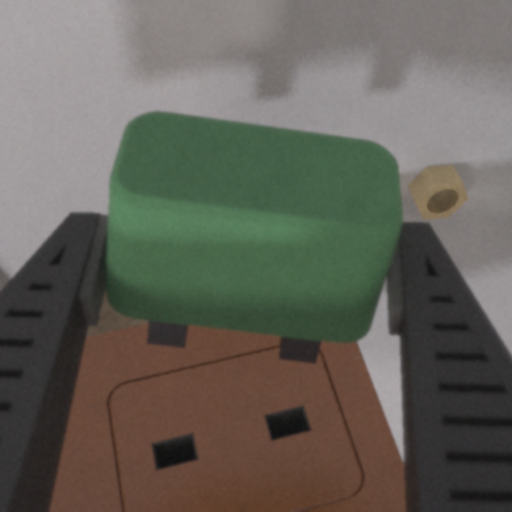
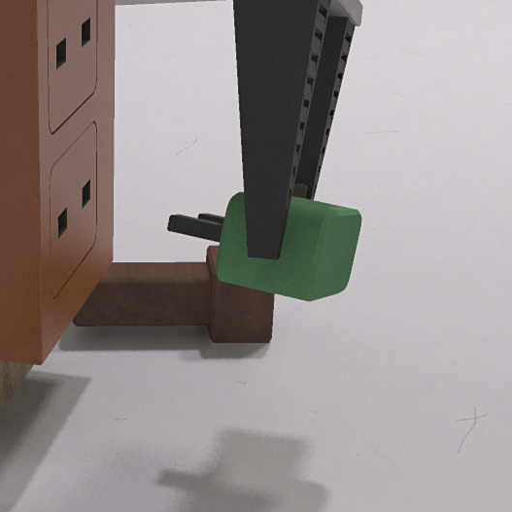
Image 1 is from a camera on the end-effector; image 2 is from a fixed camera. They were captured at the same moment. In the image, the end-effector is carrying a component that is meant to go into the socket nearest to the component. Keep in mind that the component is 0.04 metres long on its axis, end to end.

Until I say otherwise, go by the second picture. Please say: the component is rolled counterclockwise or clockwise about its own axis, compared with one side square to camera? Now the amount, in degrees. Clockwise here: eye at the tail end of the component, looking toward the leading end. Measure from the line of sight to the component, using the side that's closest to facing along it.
Counterclockwise, 5 degrees
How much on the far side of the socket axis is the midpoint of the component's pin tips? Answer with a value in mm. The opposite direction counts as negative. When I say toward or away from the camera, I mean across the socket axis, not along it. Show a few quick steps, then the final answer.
The second picture: leading end at x=186, y=221, socket at x=74, y=208
The first picture: leading end at x=232, y=346, socket at x=232, y=436
Let g be the gap along the axis, d the offset away from the second picture's camera, and s the offset downward in the second picture
s ≈ 0.6 mm
In the second picture it looks 28.2 mm out along the axis: 0.97 g + 0.26 d = 28.2
In the first picture it looks 1.6 mm across the axis (right is positive): -0.97 d + 0.23 s = 1.6
Solving: g = 29.5 mm, d = -1.5 mm
Answer: -1.5
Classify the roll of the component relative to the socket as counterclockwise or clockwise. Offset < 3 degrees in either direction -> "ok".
Clockwise
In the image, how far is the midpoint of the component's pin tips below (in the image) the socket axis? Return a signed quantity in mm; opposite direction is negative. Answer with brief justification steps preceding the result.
Leading end at x=186, y=221, socket at x=74, y=208
Gap along the axis ≈ 29.6 mm
Pushed straight in, it lands at x=72, y=210
Its miss has a component of 2.3 px toward the bottom of the picture
Scale that way ≈ 3.94 px/mm
Offset = 2.3 / 3.94 = 0.6 mm
Answer: 0.6
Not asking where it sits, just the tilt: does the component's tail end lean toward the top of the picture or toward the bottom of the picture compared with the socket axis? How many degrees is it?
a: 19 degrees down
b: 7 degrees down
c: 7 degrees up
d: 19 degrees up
b
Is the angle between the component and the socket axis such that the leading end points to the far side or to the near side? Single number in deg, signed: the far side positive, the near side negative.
8
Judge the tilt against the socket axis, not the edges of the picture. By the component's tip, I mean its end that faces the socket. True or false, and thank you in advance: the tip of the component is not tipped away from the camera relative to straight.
False
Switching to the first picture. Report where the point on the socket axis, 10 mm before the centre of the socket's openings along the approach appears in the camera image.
x=229, y=409
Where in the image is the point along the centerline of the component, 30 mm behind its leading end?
x=254, y=215
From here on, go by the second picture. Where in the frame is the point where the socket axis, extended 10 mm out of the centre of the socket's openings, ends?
x=112, y=211
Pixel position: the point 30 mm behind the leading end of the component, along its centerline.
x=300, y=246
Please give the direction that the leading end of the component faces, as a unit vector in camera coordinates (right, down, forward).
[-0.91, -0.24, 0.33]
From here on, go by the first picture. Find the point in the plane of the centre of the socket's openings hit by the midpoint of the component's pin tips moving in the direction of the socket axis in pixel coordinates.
x=240, y=434
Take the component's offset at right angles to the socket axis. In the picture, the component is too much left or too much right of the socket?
Too much right
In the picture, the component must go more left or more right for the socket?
More left
